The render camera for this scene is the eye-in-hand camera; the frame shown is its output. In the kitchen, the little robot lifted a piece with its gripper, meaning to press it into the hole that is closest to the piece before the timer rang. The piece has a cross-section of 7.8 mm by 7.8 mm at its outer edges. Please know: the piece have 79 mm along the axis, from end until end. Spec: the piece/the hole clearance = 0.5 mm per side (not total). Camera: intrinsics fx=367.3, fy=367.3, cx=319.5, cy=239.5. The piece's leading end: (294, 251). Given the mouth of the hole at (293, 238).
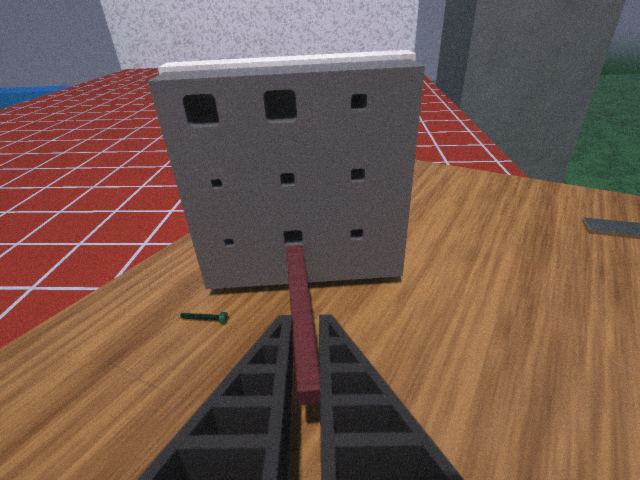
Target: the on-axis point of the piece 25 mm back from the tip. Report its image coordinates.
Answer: (298, 284)
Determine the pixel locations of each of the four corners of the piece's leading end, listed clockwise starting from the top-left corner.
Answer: (287, 245), (301, 244), (301, 256), (287, 257)
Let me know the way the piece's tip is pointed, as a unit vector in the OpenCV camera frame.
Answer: [-0.12, -0.54, 0.83]
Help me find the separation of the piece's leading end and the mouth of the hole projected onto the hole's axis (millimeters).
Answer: 3.5 mm
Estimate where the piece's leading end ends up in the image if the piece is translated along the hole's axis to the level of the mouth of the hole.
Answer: (294, 247)
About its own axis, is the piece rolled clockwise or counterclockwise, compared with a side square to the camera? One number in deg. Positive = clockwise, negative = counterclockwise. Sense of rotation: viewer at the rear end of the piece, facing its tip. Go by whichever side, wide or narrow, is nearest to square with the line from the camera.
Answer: 3
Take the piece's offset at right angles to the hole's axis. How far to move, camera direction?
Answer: 5.0 mm toward the camera.
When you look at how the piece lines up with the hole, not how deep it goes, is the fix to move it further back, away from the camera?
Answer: No
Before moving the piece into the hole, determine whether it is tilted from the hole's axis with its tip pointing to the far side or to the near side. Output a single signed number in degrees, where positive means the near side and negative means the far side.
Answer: 0
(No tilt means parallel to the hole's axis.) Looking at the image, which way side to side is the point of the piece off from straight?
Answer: Left
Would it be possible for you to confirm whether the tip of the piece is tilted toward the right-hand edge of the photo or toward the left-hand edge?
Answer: It is tilted toward the left-hand edge.
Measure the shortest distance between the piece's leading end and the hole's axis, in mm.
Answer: 5.1 mm
